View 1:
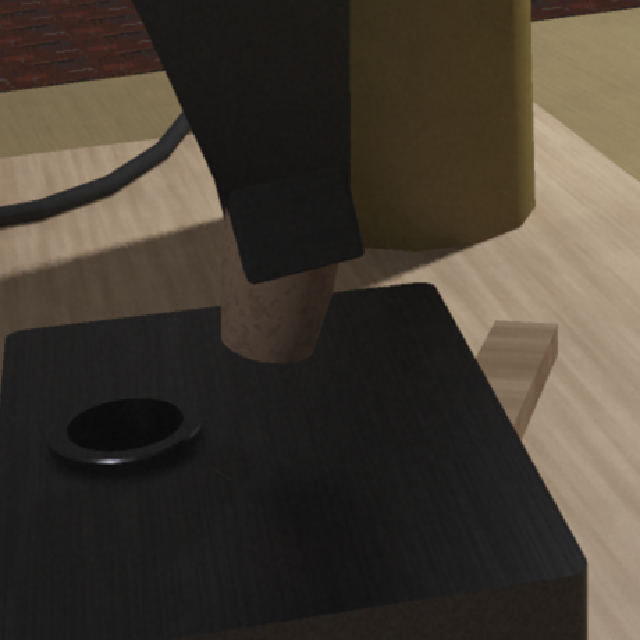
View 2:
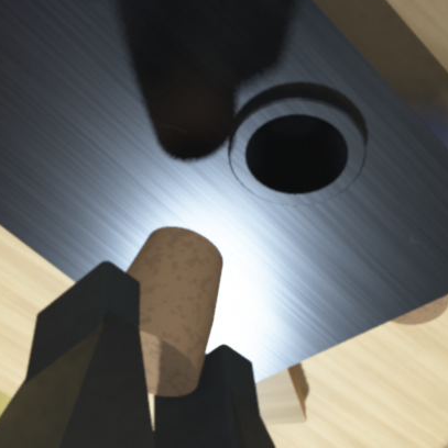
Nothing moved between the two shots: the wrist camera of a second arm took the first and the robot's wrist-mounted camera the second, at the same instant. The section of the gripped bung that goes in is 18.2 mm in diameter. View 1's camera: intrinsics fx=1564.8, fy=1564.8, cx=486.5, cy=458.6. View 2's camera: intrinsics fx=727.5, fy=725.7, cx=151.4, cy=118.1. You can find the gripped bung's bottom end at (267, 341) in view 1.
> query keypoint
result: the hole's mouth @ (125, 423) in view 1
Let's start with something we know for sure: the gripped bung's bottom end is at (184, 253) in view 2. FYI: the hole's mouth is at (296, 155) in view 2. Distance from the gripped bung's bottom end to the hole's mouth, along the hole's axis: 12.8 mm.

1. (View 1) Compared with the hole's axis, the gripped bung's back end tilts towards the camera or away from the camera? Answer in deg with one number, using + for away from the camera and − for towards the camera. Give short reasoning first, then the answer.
Leading end at (267, 341)
10 mm back along its center line: (276, 286)
If it were straight, that would be at (261, 284)
The difference has a component of 1.5 px towards the camera
At about 2.37 px/mm, that's 1.5 / 2.37 = 0.6 mm
Its back end leans asin(0.6 / 10) = 3° that way, so its leading end points away from the camera
Answer: -3

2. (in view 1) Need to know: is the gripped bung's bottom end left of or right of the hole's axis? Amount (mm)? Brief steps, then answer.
Leading end at (267, 341), hole at (125, 423)
Gap along the axis ≈ 12.8 mm
Pushed straight in, it lands at (275, 411)
Its miss has a component of 150.4 px right
Scale that way ≈ 6.1 px/mm
Offset = 150.4 / 6.1 = 24.7 mm
Answer: right, 24.7 mm

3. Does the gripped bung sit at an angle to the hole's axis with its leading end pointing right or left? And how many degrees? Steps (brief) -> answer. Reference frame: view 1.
Leading end at (267, 341)
10 mm back along its center line: (276, 286)
If it were straight, that would be at (261, 284)
The difference has a component of 14.6 px right
At about 6.28 px/mm, that's 14.6 / 6.28 = 2.3 mm
Its back end leans asin(2.3 / 10) = 13° that way, so its leading end points left
Answer: left, 13°
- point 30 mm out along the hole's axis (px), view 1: (97, 254)
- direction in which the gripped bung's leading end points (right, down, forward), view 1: [-0.21, 0.85, 0.48]
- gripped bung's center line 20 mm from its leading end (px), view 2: (149, 344)
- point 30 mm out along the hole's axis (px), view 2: (303, 274)
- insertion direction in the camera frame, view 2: [0.12, -0.57, 0.81]
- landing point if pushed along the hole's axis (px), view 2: (190, 208)
